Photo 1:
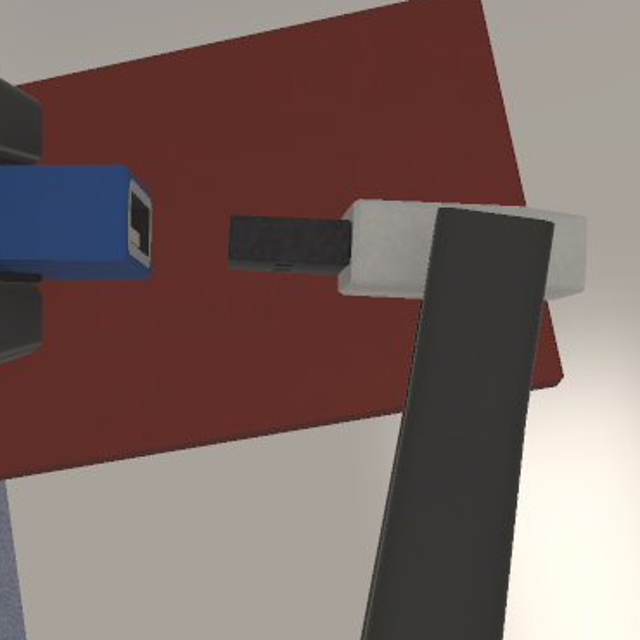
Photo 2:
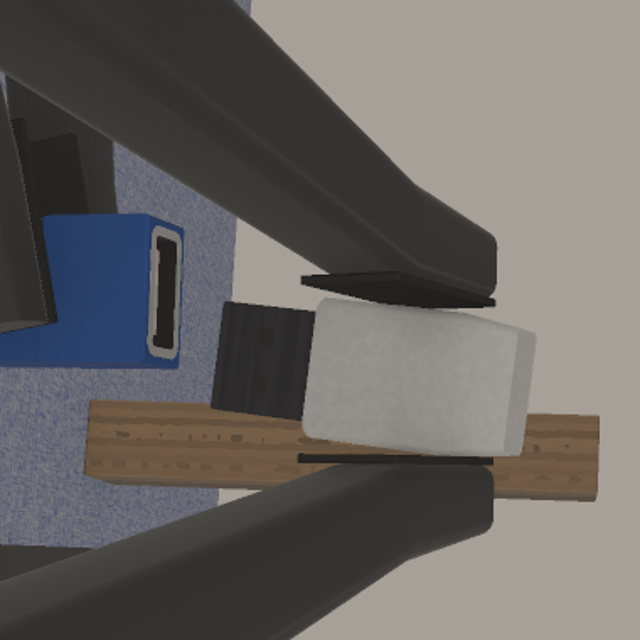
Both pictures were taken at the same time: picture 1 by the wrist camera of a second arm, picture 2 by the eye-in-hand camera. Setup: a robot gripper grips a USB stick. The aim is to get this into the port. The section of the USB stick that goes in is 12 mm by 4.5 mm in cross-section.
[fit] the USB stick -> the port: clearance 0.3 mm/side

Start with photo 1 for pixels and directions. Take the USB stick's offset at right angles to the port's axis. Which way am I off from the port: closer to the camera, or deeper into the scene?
Deeper into the scene.
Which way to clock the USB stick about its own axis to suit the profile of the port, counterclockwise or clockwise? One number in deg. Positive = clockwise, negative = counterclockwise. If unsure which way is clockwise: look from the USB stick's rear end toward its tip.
1
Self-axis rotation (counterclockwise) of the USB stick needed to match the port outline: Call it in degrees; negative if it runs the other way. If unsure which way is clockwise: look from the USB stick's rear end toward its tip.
-1
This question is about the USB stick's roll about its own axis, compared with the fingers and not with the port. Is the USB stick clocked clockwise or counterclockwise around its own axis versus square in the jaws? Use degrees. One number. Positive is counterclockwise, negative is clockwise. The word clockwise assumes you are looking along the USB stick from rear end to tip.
0
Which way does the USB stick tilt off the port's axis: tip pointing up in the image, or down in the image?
up
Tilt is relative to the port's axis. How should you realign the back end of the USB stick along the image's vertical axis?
Tilt it up
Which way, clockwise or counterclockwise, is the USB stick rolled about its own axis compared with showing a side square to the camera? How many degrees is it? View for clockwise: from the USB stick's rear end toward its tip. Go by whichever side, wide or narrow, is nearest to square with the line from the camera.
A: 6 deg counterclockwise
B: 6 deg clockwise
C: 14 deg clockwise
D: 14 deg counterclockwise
B
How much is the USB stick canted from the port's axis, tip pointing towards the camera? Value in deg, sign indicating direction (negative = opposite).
6
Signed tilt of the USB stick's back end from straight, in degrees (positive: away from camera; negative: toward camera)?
+6°
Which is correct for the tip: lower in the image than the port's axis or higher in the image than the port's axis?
lower
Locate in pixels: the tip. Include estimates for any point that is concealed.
[228, 243]
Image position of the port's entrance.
[140, 225]
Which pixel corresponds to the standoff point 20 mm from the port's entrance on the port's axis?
[344, 226]
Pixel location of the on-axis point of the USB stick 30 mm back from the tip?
[525, 257]
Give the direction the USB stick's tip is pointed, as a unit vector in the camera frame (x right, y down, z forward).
[-0.99, -0.05, 0.09]
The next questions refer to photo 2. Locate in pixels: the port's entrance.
[164, 293]
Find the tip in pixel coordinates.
[225, 356]
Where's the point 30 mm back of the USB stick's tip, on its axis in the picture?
[480, 388]
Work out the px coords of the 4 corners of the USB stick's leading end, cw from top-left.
[222, 300], [241, 304], [227, 410], [208, 408]
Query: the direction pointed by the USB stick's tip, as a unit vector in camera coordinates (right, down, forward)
[-0.95, -0.13, 0.29]
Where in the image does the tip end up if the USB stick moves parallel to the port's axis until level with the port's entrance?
[159, 355]
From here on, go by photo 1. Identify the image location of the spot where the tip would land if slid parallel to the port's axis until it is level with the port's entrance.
[150, 242]
